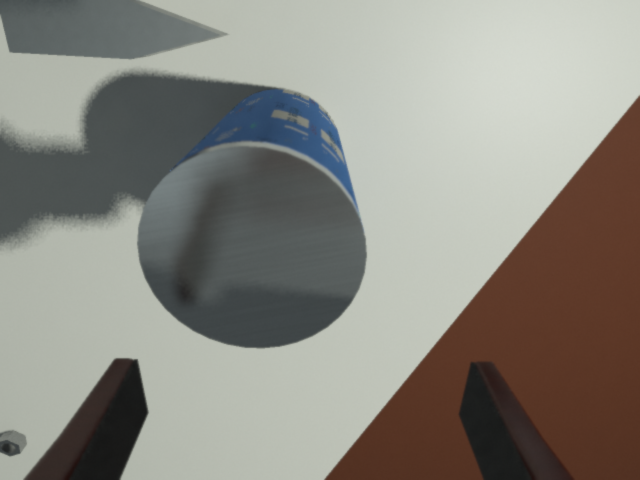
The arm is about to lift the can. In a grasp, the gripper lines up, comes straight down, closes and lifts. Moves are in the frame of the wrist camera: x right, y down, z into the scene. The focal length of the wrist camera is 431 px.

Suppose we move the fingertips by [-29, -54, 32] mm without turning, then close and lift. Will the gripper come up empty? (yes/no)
yes

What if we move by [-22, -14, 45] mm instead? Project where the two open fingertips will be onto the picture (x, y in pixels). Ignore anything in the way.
[133, 307] and [364, 309]
